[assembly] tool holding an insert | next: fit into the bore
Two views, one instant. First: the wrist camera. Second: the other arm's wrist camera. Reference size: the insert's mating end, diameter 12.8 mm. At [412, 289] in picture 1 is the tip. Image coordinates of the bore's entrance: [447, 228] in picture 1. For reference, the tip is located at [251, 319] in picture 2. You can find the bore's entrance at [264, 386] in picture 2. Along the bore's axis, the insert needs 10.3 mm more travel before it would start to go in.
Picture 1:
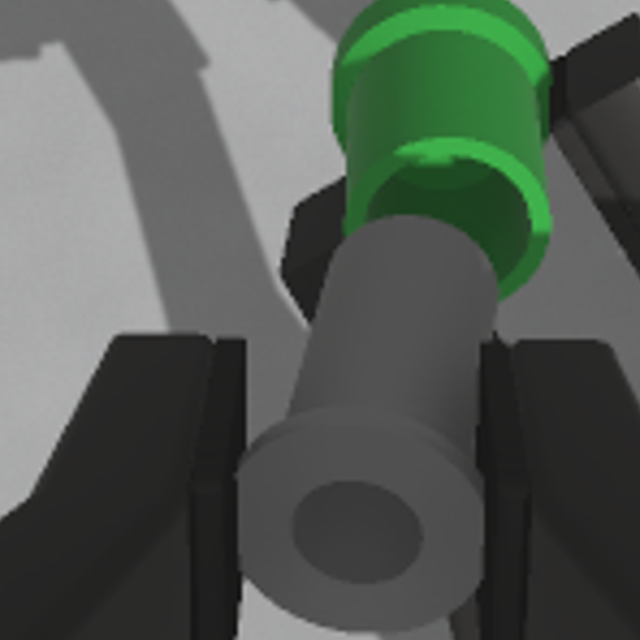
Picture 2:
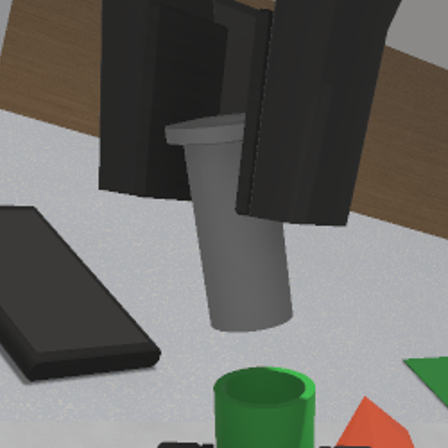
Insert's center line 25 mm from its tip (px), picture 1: [365, 494]
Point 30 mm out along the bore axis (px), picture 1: [457, 457]
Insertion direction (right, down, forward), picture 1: [-0.02, -0.61, 0.79]
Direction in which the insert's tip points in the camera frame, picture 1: [0.12, -0.61, 0.79]
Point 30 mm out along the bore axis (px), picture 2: [263, 193]
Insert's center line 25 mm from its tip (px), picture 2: [229, 150]
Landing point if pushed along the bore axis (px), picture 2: [252, 380]
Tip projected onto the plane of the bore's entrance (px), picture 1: [411, 218]
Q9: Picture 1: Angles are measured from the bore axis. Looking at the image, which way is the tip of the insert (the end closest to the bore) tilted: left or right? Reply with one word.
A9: right
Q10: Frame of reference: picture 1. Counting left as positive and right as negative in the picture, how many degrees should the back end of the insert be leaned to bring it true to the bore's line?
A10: -8°
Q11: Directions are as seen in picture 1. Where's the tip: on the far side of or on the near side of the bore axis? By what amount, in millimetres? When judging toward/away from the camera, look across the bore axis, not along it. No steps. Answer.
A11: Near side, 1.0 mm
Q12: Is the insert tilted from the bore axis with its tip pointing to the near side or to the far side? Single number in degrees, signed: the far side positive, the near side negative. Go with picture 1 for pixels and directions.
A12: 0
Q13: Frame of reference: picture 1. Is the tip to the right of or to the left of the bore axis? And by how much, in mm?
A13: Left, 2.8 mm
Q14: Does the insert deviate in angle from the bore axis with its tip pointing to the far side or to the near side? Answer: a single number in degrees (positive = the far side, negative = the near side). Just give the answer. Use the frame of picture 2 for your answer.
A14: -4
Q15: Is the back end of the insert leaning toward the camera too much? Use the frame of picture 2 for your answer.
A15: No
